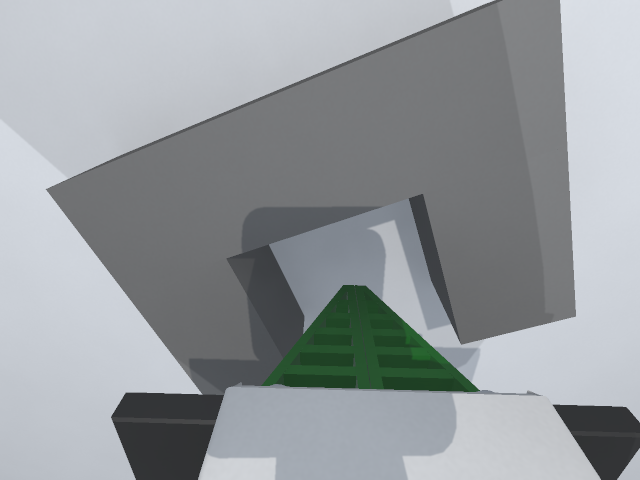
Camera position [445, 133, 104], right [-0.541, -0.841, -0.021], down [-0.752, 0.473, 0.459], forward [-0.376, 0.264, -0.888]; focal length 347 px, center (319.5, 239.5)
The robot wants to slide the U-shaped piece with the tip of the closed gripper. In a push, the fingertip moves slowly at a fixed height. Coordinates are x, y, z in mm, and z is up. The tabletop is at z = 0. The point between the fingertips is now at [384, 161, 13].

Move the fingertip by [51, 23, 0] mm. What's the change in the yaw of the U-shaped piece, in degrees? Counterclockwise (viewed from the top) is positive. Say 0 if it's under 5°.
-24
